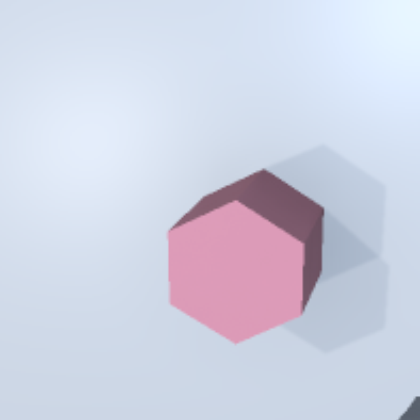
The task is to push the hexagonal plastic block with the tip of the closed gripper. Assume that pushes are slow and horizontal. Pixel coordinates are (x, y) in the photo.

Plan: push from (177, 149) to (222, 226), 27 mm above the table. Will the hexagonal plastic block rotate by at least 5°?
No.
